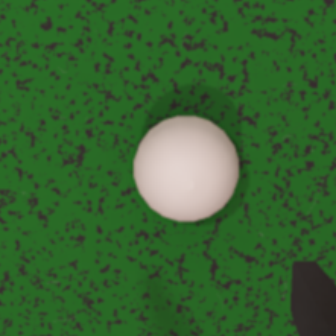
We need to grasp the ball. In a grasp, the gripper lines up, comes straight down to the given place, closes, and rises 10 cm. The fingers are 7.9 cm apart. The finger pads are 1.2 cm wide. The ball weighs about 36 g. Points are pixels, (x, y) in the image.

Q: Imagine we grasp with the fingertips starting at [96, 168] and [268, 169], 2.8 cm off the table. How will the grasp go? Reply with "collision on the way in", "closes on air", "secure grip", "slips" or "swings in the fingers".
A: secure grip
